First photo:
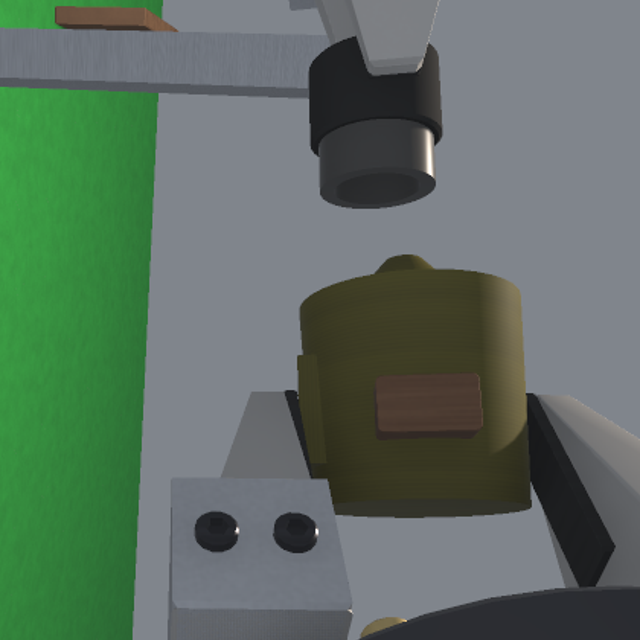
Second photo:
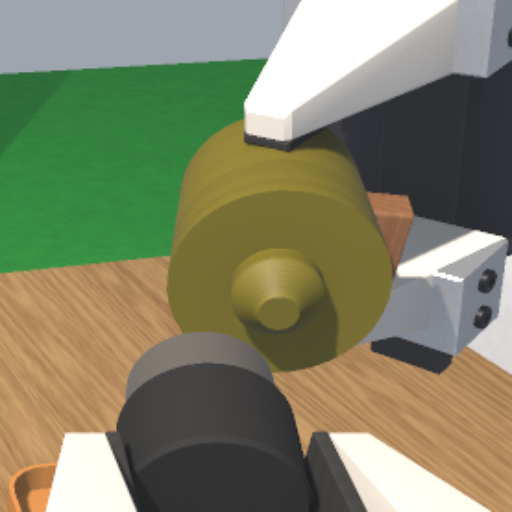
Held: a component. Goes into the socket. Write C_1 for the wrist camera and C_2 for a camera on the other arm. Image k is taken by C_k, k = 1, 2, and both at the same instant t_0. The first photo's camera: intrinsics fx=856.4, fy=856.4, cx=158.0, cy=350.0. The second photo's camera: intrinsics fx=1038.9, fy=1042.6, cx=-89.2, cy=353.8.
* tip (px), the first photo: [403, 261]
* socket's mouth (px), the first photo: [377, 189]
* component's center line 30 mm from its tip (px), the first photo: [415, 449]
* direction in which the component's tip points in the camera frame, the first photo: [0.01, -0.96, 0.27]
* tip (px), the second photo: [278, 313]
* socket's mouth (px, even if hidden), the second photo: [198, 391]
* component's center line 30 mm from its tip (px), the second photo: [269, 217]
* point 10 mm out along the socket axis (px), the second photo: [193, 349]
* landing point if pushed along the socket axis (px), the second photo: [296, 382]
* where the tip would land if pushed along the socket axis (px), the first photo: [399, 159]
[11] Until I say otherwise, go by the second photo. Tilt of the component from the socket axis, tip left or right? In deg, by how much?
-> left, 5°
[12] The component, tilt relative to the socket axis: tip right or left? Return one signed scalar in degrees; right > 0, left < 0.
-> -5
